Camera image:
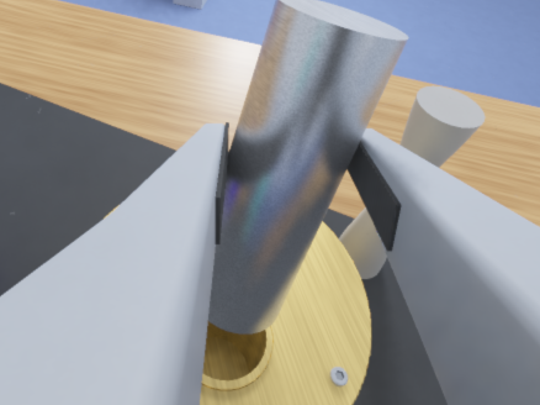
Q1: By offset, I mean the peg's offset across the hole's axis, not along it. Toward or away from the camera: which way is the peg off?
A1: Away from the camera

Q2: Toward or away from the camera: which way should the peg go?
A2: Toward the camera

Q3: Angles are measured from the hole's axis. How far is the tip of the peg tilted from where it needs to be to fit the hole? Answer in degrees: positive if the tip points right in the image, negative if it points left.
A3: -3.7°

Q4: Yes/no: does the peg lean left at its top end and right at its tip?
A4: no

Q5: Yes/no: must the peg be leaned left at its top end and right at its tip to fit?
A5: yes

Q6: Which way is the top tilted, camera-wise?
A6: Away from the camera.

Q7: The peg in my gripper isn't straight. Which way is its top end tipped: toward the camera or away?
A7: Away from the camera.

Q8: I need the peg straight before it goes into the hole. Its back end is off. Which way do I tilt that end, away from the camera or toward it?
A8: Toward the camera.
